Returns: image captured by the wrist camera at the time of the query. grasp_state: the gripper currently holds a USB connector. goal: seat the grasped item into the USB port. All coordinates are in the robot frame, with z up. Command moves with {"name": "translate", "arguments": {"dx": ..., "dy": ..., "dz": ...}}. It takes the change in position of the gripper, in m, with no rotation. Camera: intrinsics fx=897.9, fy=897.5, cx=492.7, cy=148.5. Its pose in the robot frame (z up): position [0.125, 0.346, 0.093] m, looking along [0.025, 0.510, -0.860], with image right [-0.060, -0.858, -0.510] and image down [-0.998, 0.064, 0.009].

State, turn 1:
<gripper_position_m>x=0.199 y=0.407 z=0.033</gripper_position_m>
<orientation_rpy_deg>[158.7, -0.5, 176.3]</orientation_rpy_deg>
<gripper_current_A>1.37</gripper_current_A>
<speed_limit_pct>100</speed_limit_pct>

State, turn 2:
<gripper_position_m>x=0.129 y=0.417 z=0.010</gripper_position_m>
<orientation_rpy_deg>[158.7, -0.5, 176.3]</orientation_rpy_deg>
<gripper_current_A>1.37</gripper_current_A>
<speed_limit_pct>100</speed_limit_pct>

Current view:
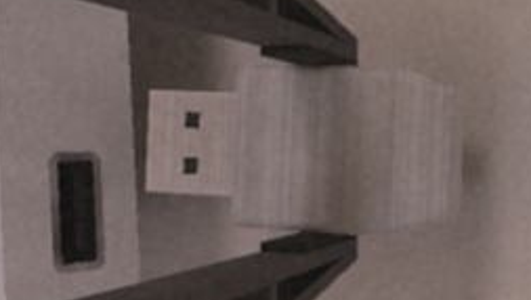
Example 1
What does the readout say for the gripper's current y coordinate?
0.417 m
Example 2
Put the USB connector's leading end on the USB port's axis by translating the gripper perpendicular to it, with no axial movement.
{"name": "translate", "arguments": {"dx": -0.008, "dy": 0.000, "dz": 0.005}}
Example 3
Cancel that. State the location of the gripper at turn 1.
x=0.199 y=0.407 z=0.033
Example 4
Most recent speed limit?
100%
